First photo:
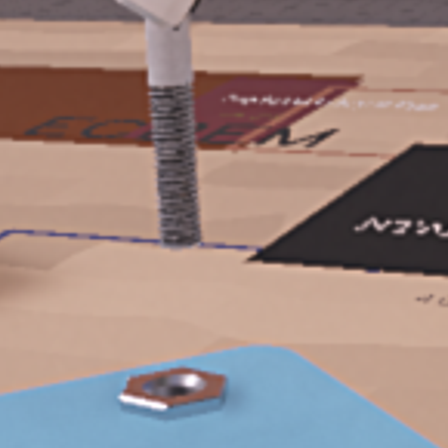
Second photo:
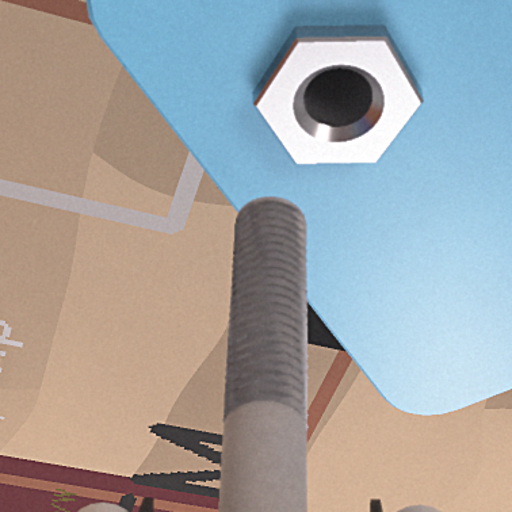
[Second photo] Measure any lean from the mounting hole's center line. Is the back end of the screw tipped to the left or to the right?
left

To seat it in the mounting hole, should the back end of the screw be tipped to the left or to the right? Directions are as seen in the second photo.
right

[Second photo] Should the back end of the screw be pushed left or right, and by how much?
Right, 3°

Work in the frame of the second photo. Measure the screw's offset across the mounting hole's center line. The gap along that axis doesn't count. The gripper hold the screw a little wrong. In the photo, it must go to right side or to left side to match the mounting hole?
Right side

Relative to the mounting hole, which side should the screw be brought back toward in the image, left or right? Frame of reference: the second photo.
Right

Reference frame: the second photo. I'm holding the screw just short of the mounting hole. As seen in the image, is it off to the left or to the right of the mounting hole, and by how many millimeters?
To the left, 8.9 mm

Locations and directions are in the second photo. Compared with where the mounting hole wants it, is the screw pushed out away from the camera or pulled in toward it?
Pulled in
